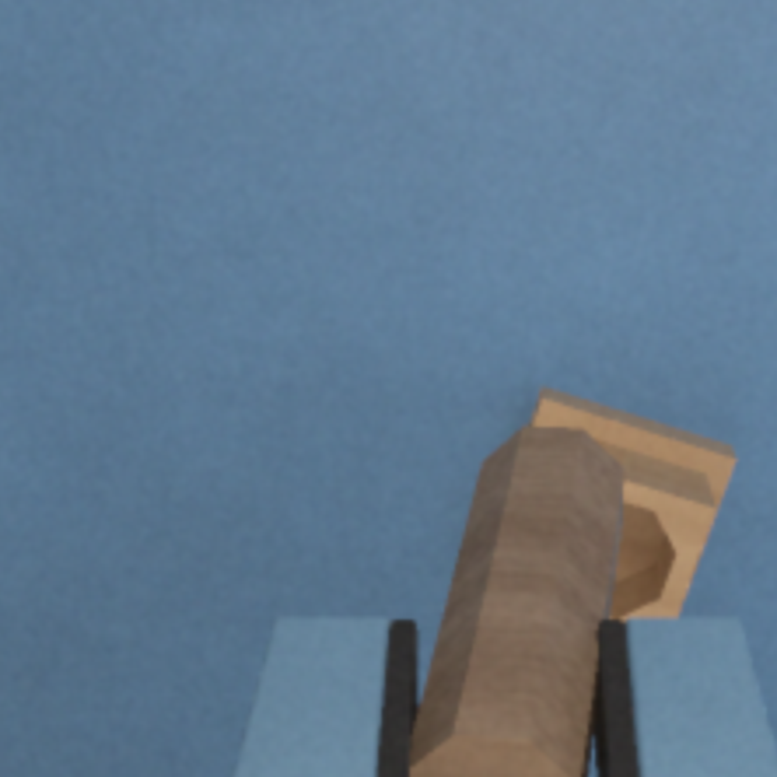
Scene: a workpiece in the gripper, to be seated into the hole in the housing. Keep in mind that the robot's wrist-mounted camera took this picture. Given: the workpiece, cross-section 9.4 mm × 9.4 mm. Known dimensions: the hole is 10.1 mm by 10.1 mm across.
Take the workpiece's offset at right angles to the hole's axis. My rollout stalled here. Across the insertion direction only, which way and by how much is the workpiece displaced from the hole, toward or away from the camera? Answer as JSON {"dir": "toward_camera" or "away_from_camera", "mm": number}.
{"dir": "toward_camera", "mm": 17.3}
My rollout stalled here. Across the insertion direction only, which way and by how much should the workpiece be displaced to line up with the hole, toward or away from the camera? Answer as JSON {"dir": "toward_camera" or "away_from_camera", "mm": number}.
{"dir": "away_from_camera", "mm": 17.3}
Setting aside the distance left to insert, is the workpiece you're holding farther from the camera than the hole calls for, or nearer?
Nearer
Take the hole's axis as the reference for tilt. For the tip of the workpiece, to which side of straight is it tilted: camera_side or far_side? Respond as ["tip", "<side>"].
["tip", "camera_side"]
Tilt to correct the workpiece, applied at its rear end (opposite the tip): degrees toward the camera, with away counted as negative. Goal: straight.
10°
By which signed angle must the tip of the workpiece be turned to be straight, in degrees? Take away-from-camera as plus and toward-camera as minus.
+10°
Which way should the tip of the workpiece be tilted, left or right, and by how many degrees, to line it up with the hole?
Left, 7 degrees
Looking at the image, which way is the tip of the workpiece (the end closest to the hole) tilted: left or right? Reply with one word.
right
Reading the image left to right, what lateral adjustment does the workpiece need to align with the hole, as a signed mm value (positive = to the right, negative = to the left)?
+3.9 mm
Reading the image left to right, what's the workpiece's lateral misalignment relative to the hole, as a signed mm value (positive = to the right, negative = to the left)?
-3.9 mm
